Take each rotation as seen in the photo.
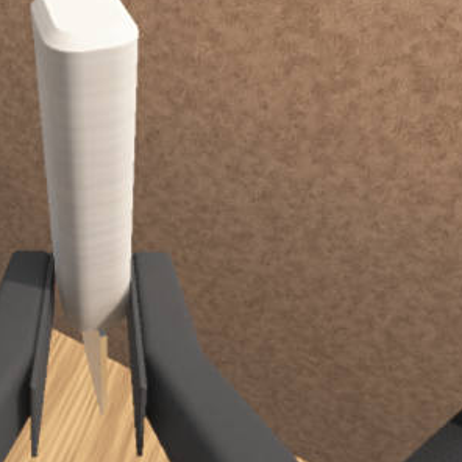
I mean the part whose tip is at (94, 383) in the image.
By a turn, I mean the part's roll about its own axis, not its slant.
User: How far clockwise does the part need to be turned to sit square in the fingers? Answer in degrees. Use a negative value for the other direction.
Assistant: 15
